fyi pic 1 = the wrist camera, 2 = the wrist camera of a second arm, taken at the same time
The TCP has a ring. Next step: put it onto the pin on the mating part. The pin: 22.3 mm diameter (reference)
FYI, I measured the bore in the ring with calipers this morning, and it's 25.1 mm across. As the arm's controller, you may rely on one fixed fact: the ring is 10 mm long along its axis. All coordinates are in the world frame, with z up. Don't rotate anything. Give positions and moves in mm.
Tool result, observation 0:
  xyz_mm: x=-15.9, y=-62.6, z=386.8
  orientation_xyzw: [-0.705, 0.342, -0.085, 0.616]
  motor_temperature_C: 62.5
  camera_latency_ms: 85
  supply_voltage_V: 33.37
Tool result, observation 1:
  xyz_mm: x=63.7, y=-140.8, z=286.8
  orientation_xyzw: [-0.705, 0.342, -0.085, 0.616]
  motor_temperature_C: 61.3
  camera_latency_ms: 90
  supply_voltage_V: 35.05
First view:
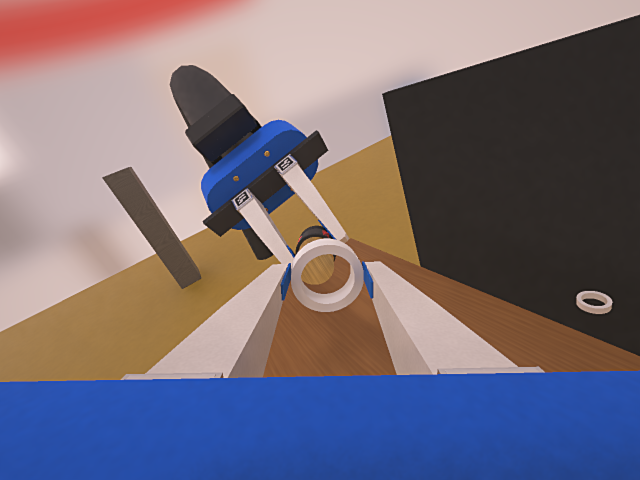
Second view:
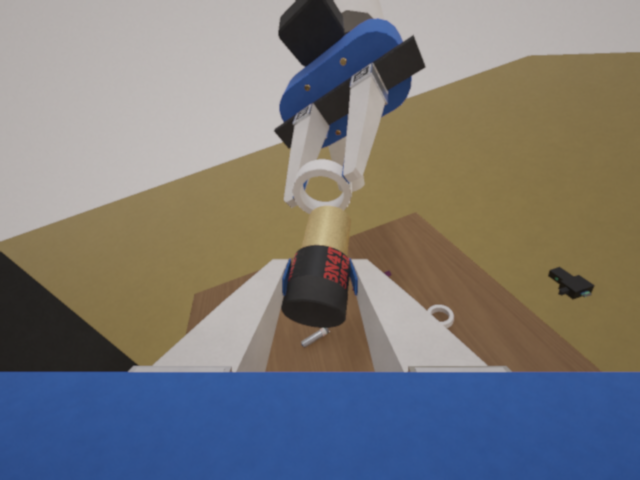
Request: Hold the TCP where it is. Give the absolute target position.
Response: x=63.7, y=-140.8, z=286.8
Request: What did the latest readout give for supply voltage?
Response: 35.05 V
